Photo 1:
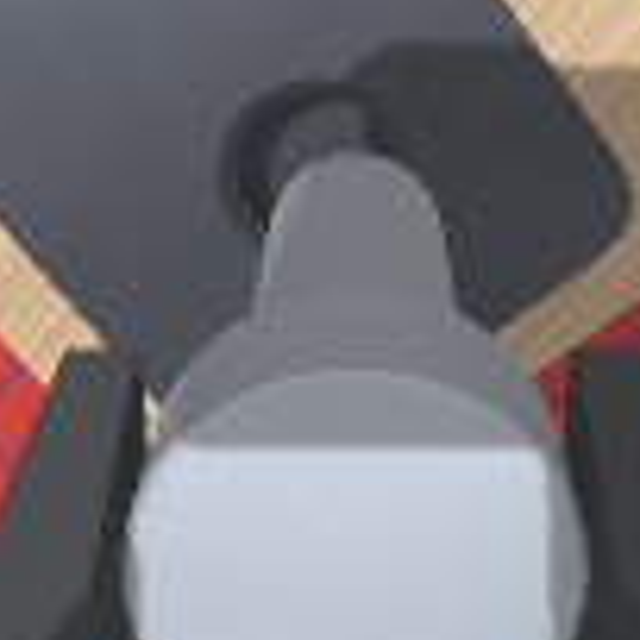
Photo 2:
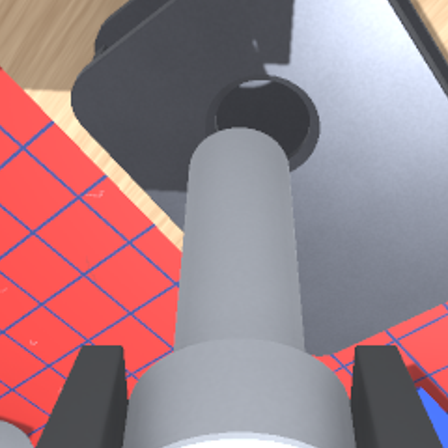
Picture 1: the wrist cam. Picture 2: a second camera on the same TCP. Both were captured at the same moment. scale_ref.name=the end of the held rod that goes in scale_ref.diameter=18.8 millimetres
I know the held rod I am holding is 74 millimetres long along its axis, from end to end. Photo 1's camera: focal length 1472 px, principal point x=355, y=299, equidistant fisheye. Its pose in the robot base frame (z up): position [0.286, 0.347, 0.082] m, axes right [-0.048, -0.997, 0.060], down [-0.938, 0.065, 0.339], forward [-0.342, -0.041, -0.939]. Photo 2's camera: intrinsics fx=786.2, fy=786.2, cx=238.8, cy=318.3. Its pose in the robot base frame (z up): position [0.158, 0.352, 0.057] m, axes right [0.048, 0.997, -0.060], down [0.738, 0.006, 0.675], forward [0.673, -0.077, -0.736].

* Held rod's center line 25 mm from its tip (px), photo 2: x=239, y=255
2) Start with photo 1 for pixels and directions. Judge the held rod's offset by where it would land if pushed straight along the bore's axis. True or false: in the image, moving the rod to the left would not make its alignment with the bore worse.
True
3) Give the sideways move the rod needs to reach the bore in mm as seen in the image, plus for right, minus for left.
-3.3 mm
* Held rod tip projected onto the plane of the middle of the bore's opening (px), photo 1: x=345, y=188
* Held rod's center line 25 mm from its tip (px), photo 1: x=355, y=315
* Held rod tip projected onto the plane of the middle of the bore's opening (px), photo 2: x=245, y=120
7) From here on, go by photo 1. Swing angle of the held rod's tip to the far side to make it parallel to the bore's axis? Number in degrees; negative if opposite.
-1
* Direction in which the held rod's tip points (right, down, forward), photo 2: [0.00, -0.68, 0.73]
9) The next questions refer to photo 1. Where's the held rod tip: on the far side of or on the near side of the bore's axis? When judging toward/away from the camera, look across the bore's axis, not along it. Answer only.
Far side
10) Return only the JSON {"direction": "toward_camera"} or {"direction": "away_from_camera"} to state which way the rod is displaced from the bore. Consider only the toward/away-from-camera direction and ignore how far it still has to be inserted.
{"direction": "away_from_camera"}
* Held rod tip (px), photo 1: x=355, y=236
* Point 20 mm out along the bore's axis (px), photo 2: x=258, y=181
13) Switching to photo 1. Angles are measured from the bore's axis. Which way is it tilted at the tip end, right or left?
right
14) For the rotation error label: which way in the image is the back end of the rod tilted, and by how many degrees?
Left, 3°
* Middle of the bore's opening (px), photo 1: x=315, y=175
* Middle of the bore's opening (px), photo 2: x=262, y=128
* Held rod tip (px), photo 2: x=239, y=172
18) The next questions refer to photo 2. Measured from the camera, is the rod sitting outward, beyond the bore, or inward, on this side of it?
Inward
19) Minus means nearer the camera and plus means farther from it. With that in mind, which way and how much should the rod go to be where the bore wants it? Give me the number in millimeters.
+1.4 mm
